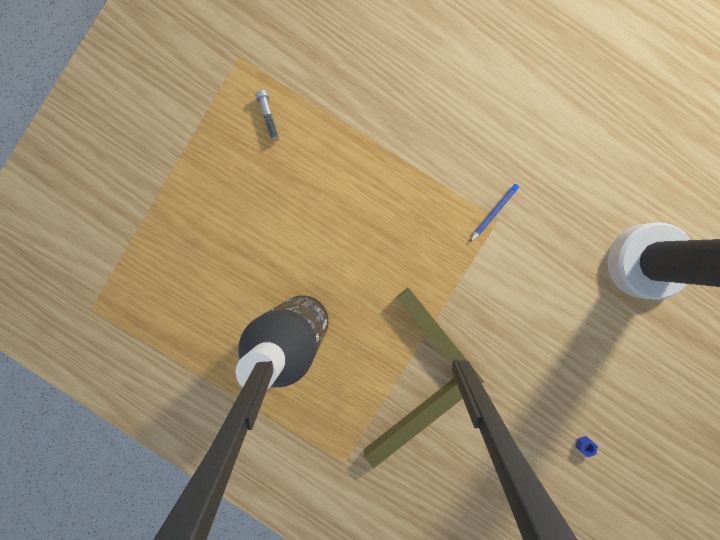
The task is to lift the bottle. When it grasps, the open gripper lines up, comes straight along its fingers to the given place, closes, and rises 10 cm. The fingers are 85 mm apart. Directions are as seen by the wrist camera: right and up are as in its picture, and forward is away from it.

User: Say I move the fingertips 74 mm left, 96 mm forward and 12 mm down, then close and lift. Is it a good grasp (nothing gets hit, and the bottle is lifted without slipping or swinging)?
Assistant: Yes

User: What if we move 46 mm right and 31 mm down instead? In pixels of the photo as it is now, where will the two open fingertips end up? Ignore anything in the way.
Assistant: (369, 431) and (548, 430)

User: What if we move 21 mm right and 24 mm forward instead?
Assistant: (322, 353) and (476, 351)

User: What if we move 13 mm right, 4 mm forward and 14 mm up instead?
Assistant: (301, 335) and (476, 333)

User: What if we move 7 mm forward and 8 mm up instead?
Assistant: (277, 346) and (447, 345)

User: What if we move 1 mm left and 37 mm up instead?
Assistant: (270, 287) and (448, 286)

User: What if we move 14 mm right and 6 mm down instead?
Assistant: (302, 378) and (480, 376)

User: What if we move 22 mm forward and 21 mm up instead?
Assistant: (284, 316) and (440, 314)

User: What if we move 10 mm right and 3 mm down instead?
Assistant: (294, 371) and (473, 370)
